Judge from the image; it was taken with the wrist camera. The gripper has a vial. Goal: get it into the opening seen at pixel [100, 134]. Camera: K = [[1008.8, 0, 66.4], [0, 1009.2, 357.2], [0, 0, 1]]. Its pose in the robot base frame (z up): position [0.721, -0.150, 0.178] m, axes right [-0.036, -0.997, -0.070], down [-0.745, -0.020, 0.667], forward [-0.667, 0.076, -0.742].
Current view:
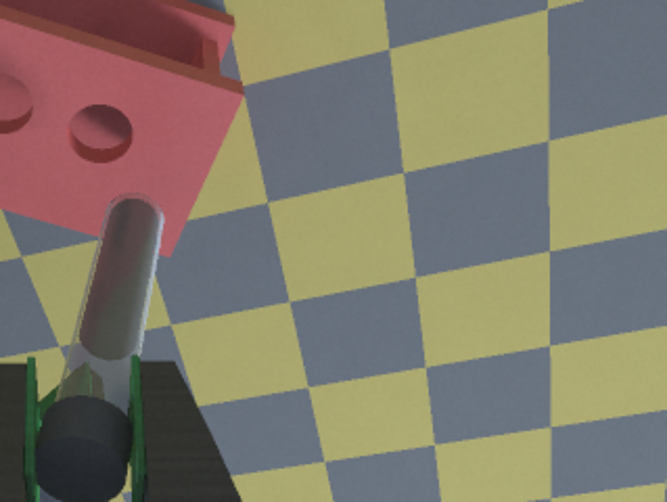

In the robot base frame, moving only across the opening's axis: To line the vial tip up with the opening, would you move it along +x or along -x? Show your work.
Move right ≈ -6.5 mm, along [-0.06, -1.00, 0.00]
Move to the far side ≈ -7.0 mm, along [-1.00, 0.06, 0.00]
x: -6.5 × -0.06 + -7.0 × -1.0 = 7.4 mm
Answer: +x

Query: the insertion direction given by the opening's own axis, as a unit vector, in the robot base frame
[0.00, 0.00, -1.00]

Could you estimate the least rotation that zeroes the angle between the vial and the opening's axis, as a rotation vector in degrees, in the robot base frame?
[5, -3, 0]

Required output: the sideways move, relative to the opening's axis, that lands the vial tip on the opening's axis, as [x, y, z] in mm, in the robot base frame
[7.4, 6.1, 0.0]

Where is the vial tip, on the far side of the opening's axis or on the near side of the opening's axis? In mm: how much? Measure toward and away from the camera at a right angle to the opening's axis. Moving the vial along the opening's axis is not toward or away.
Far side, 7.0 mm

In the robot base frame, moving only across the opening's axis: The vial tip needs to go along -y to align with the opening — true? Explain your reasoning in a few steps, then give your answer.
Move right ≈ -6.5 mm, along [-0.06, -1.00, 0.00]
Move to the far side ≈ -7.0 mm, along [-1.00, 0.06, 0.00]
y: -6.5 × -1.0 + -7.0 × 0.06 = 6.1 mm
Answer: No

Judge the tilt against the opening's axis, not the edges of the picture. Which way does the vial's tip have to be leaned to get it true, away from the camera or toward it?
Toward

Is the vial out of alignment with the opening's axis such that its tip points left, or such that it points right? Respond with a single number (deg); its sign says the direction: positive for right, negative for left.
6

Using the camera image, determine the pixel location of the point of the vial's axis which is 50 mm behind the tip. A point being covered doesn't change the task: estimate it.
(88,427)

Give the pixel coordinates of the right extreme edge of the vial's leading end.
(161,218)

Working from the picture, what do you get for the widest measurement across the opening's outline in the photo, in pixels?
66 px

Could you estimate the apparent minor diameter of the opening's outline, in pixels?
58 px

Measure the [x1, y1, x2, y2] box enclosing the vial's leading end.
[108, 192, 161, 238]

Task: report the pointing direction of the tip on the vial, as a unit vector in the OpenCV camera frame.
[0.17, -0.62, 0.76]

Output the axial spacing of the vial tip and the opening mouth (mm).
12.6 mm

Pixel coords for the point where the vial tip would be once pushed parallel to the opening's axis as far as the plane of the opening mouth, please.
(136,173)

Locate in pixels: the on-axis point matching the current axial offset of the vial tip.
(96,175)
